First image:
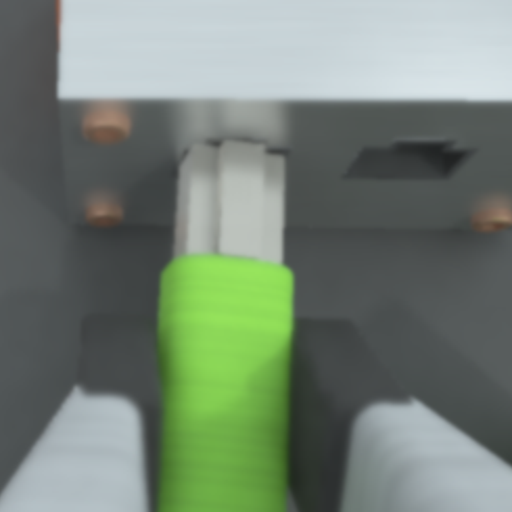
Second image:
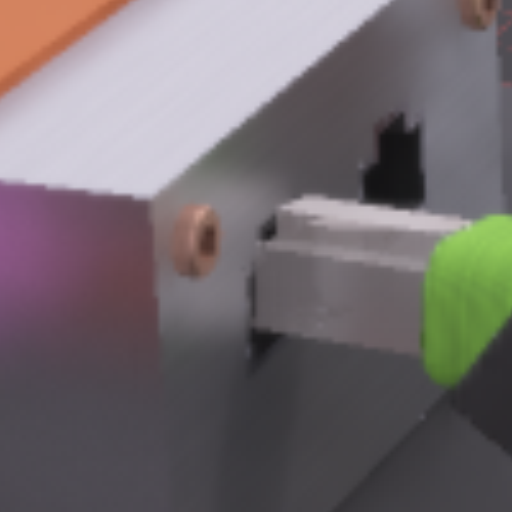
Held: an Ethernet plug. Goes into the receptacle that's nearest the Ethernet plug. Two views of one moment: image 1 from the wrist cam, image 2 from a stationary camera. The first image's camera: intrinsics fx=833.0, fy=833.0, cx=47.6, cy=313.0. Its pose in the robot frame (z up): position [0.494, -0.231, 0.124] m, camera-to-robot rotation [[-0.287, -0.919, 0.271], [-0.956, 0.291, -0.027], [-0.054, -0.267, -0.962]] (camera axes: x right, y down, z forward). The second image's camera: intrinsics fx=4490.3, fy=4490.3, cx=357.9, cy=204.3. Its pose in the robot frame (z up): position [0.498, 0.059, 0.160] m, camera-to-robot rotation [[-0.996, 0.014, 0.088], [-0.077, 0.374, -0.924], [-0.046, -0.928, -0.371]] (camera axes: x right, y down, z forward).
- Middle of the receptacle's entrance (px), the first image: [228, 162]
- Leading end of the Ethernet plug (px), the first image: [231, 160]
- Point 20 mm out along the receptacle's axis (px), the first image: [232, 310]
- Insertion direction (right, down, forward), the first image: [0.04, -0.96, 0.27]
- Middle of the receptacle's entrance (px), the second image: [282, 290]
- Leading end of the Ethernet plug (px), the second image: [287, 270]
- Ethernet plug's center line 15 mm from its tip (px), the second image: [461, 297]
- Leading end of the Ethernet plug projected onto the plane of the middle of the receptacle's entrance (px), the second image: [281, 269]
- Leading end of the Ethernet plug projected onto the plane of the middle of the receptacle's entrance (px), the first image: [230, 156]

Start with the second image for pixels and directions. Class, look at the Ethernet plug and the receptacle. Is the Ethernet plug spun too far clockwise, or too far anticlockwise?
clockwise

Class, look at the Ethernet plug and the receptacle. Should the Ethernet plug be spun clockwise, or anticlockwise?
anticlockwise

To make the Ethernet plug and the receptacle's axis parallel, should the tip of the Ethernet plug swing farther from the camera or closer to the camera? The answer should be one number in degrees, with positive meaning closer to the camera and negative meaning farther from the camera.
3

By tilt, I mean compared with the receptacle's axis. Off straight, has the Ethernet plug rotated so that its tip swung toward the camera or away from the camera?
Away from the camera

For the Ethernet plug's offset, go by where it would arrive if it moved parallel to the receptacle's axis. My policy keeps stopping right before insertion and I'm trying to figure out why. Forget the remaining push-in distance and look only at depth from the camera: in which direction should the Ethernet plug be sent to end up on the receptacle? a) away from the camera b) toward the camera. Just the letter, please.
a

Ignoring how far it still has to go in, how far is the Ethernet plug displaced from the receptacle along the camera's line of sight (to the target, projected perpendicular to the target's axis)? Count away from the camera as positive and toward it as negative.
-0.7 mm

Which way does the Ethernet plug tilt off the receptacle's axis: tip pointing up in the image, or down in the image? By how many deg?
Up, 2°

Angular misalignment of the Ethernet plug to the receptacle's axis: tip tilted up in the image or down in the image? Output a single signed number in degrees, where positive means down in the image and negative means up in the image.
-2

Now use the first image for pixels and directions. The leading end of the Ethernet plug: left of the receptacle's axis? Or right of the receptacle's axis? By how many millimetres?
Right, 0.3 mm

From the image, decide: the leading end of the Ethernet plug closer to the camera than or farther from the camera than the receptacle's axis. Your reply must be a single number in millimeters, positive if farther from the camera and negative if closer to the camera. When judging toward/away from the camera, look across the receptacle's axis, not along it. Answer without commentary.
-1.7

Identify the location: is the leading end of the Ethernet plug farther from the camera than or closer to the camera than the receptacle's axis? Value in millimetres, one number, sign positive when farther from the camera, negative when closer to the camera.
-1.7
